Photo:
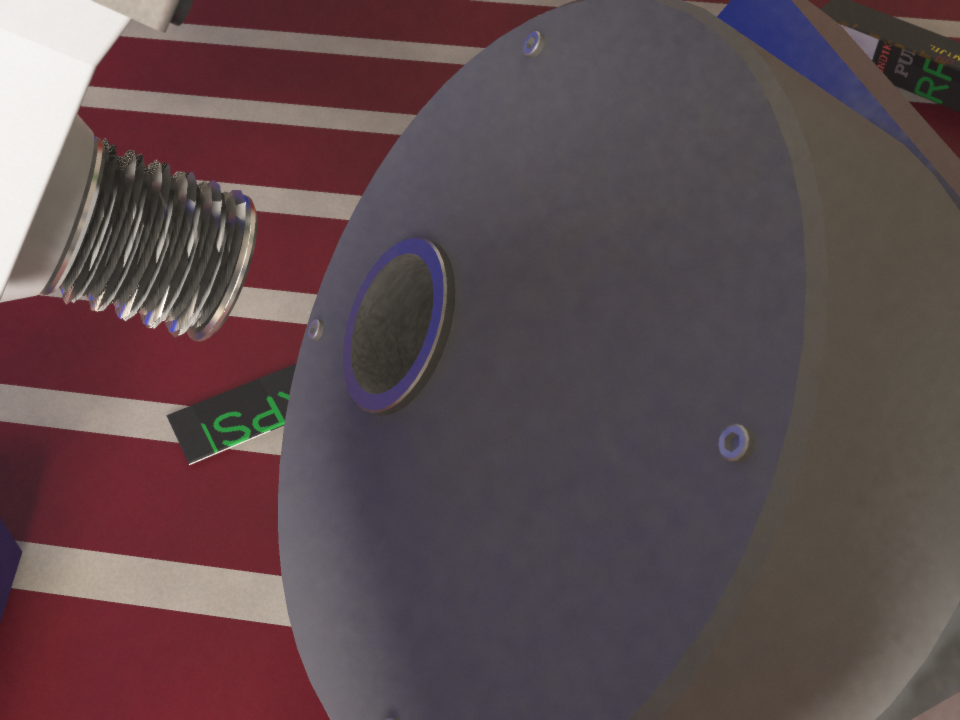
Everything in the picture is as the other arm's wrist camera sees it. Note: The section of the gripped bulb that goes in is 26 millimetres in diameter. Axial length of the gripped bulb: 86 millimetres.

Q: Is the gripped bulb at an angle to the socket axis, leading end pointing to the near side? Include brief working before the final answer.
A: If it were straight, the gripped bulb would be seen about 70° from end-on
It's seen about 73° from end-on
Its rear end leans 73 - 70 = 3° to the far side, so its leading end points to the near side
=> Yes
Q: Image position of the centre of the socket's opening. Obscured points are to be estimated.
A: [390, 323]
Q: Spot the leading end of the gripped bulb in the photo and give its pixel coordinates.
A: [224, 269]
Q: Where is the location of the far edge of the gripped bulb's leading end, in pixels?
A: [205, 263]
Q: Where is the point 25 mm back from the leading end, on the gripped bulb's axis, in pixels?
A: [68, 215]
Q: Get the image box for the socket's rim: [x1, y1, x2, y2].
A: [351, 254, 433, 394]
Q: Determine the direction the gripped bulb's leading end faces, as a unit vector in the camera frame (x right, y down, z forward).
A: [0.81, 0.28, 0.52]
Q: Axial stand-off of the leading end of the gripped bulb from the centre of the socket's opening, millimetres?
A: 32.5 mm
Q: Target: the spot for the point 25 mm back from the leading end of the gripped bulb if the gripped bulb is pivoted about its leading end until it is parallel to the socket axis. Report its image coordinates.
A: [69, 218]
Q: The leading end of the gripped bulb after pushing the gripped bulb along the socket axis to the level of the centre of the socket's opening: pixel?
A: [390, 323]
